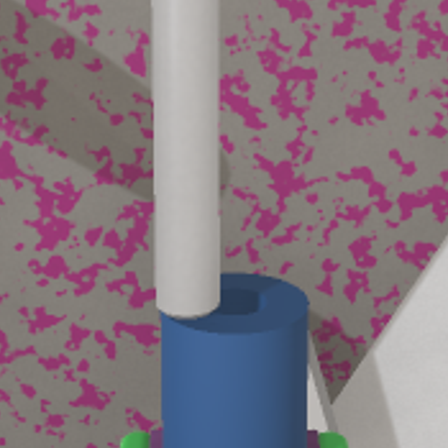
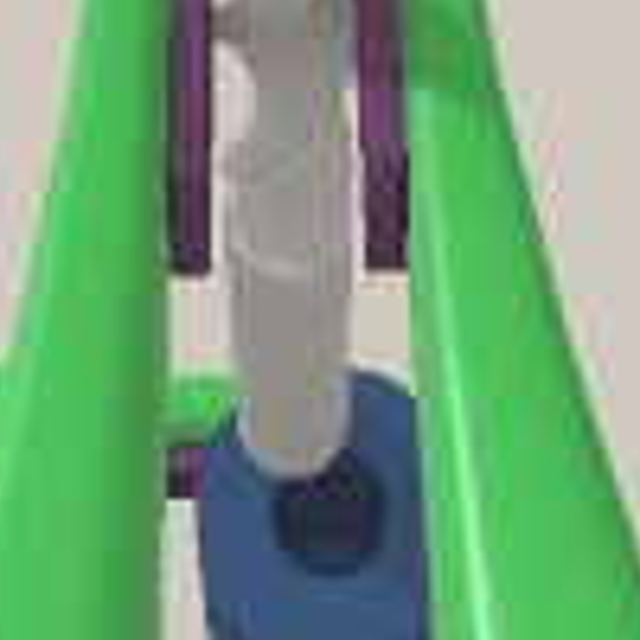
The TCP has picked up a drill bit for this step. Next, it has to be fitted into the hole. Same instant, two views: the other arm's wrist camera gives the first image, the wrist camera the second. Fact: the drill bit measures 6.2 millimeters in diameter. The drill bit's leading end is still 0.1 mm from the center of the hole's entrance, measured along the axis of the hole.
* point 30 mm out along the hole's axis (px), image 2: [331, 335]
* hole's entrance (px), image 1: [234, 301]
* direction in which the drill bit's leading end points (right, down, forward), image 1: [0.00, 0.98, 0.20]
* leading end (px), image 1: [187, 308]
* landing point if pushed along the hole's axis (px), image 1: [187, 309]

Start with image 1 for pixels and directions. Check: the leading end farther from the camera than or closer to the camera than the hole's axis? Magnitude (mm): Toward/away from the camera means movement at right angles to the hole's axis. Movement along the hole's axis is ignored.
closer, 2 mm
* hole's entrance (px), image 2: [329, 511]

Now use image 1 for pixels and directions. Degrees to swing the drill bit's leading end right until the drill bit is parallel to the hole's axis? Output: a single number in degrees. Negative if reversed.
0
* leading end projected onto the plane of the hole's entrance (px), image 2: [291, 419]
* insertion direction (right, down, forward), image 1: [0.00, 0.98, 0.20]

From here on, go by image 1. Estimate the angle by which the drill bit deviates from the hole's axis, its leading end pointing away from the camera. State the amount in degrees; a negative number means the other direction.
0
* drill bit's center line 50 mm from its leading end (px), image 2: [284, 67]
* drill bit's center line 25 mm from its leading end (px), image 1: [185, 57]
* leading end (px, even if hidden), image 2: [291, 419]

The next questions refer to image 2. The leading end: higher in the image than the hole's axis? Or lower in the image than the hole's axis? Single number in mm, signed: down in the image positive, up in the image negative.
-5
